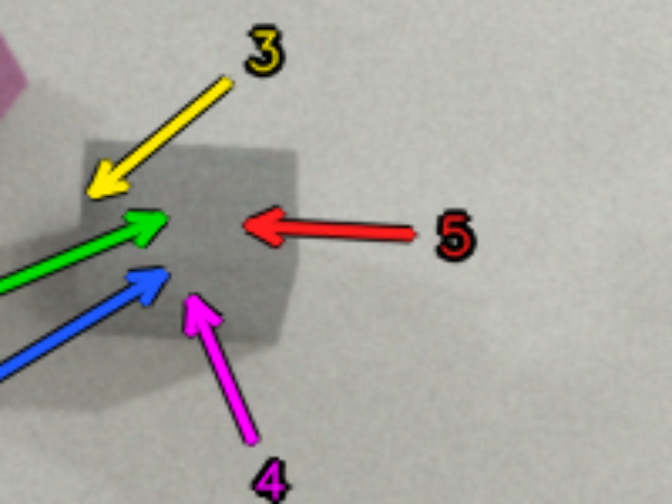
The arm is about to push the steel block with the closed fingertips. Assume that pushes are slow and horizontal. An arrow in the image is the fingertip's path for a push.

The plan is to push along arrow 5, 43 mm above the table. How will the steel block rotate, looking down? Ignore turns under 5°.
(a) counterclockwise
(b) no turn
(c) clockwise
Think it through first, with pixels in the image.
The push goes from (409, 234) to (251, 225).
In the image, it goes mostly left.
The center of mass is at (182, 243). Projected to the push's height, it's at (186, 222).
The push's line passes through the center of mass.
Pushing left, through the center of mass, slides it with almost no turn.
Answer: b
